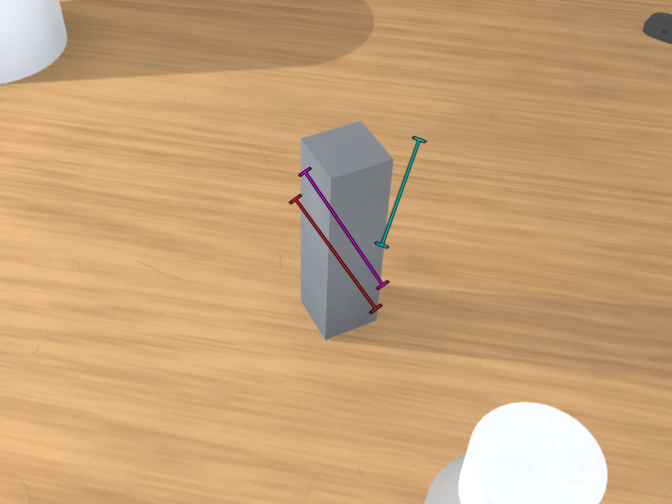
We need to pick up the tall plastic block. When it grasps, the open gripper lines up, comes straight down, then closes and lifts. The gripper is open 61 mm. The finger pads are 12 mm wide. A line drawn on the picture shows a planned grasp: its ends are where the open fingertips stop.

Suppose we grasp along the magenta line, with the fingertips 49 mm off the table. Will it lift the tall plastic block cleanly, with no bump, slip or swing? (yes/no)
yes
